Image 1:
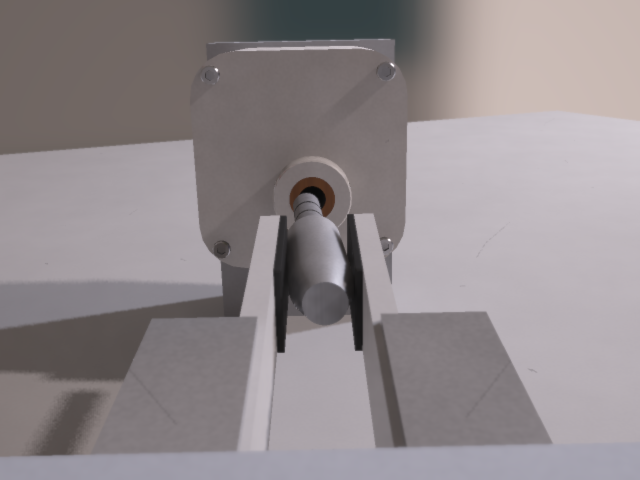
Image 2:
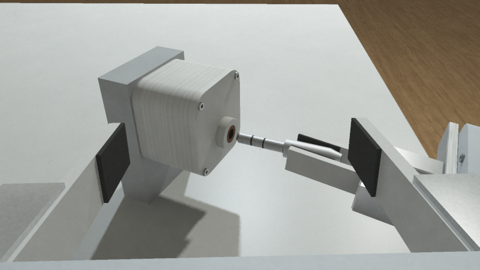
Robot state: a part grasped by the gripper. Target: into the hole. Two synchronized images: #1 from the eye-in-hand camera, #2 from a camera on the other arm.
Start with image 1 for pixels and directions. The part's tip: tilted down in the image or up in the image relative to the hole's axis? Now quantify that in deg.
0°
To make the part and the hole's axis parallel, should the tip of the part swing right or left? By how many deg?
right, 3°
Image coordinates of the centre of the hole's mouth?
[312, 199]
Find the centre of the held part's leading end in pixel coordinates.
[306, 205]
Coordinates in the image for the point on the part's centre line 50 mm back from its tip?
[320, 276]
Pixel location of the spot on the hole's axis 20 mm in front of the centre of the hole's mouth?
[312, 220]
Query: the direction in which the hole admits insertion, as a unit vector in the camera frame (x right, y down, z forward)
[-0.01, -0.29, 0.96]
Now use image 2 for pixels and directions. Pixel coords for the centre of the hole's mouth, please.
[231, 134]
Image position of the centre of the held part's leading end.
[238, 137]
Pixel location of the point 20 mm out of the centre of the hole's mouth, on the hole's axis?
[260, 141]
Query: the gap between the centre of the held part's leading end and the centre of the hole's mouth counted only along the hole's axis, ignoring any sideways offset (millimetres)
5.6 mm
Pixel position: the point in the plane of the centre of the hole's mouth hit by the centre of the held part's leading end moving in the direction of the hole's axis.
[230, 135]
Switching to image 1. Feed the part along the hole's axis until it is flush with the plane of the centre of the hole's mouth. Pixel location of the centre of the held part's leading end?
[306, 199]
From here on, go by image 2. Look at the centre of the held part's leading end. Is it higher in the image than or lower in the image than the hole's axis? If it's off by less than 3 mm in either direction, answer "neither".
neither
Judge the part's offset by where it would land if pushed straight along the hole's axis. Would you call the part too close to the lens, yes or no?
Yes
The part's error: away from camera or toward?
Toward the camera.
